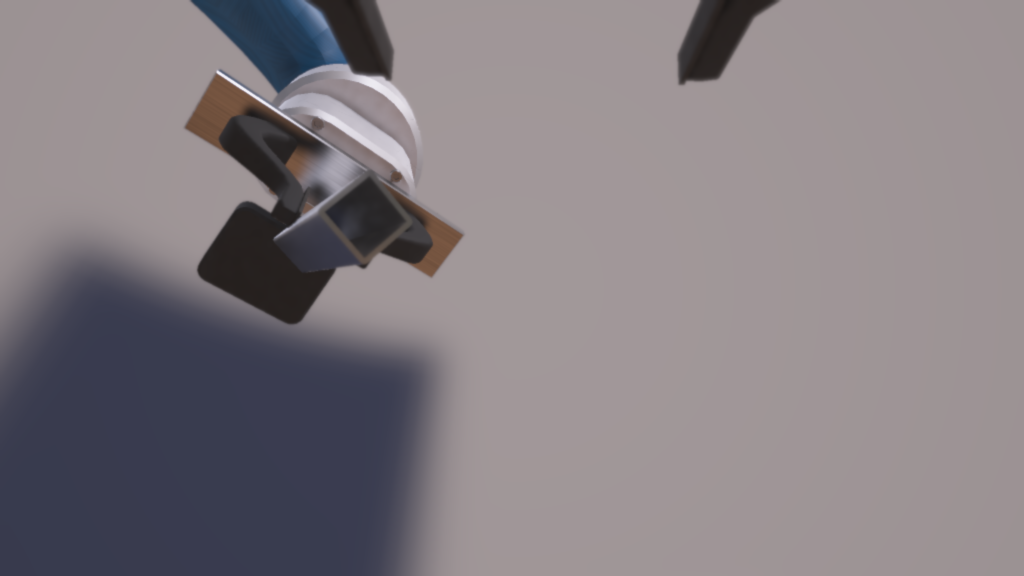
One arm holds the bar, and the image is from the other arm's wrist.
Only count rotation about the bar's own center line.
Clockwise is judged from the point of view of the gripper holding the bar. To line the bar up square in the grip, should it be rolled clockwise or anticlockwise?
Clockwise

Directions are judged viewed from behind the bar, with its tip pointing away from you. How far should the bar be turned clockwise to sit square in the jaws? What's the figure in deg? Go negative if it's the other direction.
19
